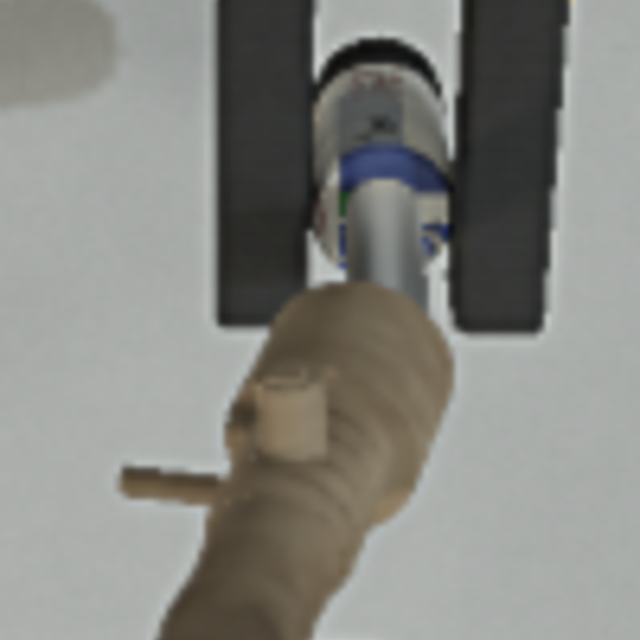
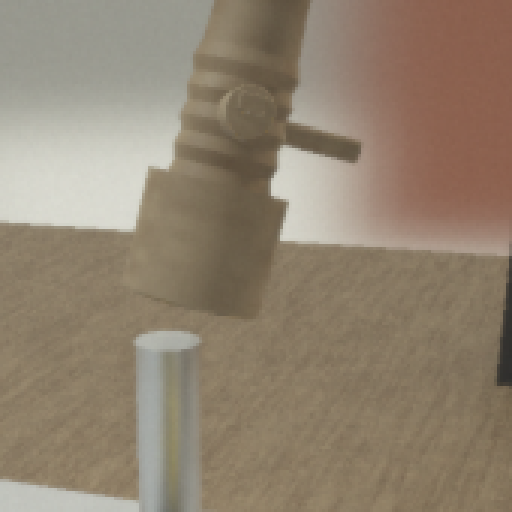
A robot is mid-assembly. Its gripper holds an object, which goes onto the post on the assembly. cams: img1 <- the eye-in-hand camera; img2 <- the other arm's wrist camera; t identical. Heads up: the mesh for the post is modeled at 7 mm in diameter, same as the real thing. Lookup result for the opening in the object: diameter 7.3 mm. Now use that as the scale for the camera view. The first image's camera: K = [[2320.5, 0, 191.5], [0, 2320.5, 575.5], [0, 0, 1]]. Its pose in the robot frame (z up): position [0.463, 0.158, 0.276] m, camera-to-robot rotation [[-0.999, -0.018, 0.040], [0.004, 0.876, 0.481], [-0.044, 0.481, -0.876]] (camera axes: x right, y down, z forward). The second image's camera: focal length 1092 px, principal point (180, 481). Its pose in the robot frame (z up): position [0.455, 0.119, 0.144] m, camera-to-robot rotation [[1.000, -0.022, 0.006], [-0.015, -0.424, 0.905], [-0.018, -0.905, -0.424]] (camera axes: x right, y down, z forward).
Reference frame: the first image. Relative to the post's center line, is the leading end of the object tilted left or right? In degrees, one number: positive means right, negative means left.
15
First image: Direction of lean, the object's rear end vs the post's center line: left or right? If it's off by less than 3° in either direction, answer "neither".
Left
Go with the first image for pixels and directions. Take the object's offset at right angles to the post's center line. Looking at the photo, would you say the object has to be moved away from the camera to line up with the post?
Yes
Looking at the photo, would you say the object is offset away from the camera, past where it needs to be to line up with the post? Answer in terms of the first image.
No
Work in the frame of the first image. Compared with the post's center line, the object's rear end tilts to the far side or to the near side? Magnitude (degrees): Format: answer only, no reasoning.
Far side, 9°
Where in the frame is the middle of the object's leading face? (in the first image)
(361, 362)
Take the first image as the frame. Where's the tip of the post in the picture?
(390, 368)
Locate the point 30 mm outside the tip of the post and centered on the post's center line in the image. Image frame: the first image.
(400, 548)
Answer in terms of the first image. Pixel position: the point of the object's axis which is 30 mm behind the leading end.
(253, 600)
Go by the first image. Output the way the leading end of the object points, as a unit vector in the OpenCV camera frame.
[0.29, -0.60, 0.75]
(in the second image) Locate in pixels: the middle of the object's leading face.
(190, 302)
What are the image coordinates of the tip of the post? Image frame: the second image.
(167, 340)
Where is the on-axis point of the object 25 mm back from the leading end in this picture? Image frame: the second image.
(250, 51)
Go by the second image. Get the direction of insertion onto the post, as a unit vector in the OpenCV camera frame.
[0.01, 0.91, 0.43]
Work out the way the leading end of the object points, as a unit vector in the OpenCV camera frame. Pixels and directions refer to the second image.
[-0.23, 0.94, 0.26]
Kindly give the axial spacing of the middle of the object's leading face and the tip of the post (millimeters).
5.0 mm
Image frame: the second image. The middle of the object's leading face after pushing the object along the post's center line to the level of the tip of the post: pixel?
(190, 348)
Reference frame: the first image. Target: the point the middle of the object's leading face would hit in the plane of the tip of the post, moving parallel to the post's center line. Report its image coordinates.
(361, 337)
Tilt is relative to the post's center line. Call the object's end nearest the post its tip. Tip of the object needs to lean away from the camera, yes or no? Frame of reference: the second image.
Yes
